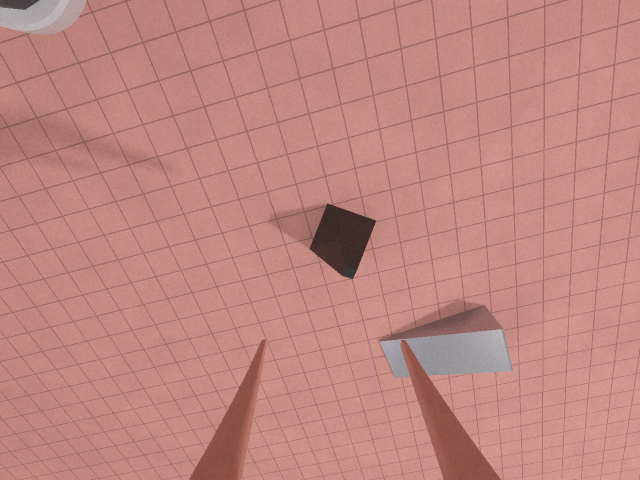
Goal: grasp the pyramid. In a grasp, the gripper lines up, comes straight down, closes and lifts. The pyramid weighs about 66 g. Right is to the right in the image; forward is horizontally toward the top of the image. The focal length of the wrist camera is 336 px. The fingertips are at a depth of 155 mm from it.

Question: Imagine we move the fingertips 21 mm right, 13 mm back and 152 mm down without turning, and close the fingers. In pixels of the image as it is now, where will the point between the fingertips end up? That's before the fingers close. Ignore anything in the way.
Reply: [348, 237]

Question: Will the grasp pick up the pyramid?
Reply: Yes.

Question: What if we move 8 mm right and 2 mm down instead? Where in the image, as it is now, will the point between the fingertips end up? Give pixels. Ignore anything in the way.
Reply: [349, 339]

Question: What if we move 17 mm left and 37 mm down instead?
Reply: [300, 297]

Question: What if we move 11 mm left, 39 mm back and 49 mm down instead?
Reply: [312, 338]

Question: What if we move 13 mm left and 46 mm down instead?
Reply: [306, 289]

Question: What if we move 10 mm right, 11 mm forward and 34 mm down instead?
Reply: [350, 282]

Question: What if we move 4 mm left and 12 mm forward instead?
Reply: [326, 321]

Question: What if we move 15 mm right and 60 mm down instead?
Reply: [353, 276]

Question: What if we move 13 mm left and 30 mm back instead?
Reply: [306, 390]
